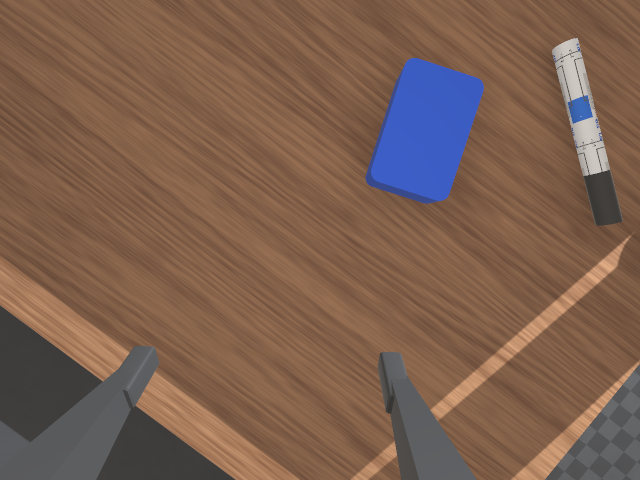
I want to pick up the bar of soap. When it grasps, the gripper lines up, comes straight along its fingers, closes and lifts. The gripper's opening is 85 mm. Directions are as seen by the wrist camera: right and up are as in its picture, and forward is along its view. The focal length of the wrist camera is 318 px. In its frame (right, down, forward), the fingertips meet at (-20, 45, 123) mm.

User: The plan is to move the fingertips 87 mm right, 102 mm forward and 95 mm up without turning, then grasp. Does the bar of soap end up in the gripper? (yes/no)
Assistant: no
